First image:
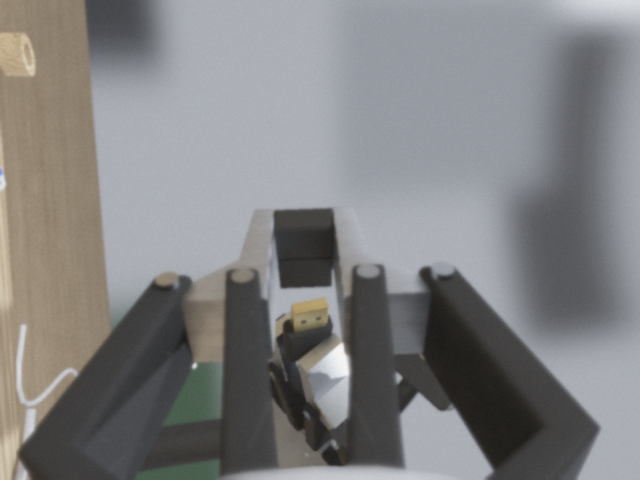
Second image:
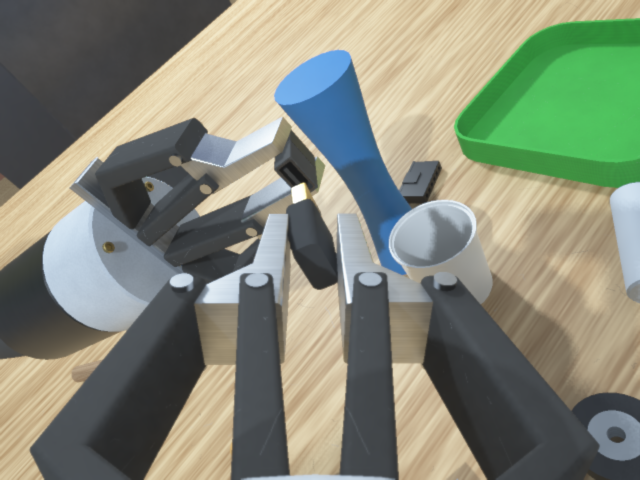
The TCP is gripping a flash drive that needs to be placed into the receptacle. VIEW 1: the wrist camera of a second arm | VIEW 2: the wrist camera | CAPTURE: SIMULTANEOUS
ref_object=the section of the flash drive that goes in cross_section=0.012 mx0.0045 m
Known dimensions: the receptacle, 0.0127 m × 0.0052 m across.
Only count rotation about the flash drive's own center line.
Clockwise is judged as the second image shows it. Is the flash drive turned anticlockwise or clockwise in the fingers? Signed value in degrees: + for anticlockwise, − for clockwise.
24
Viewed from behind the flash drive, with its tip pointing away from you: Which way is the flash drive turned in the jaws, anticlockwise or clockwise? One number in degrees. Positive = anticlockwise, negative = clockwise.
24
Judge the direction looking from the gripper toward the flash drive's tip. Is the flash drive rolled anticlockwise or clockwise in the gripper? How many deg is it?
Anticlockwise, 24 deg
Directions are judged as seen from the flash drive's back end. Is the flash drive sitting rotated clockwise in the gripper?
No
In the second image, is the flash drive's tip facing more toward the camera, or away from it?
Away
